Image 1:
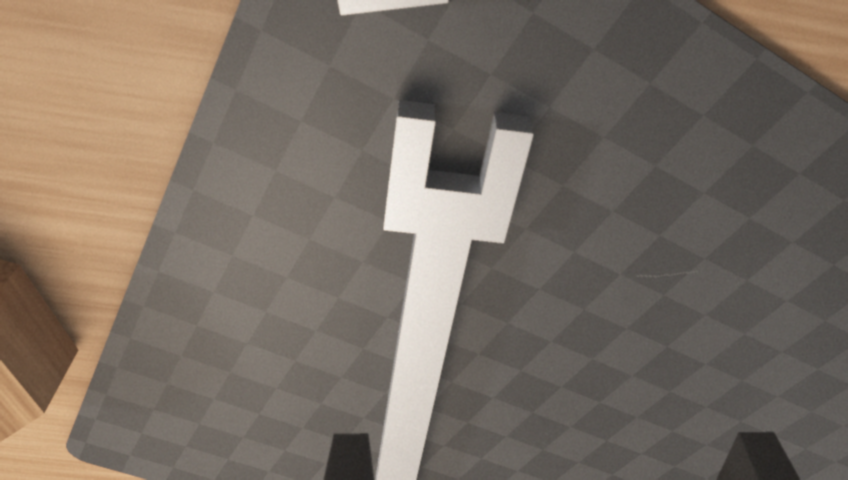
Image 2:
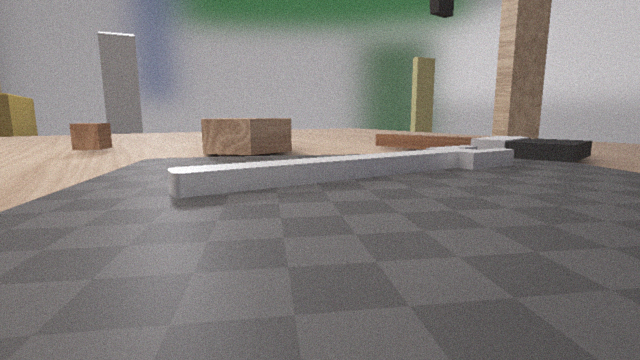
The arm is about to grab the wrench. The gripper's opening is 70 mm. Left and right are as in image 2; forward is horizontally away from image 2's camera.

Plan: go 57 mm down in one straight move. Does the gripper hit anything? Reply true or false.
false
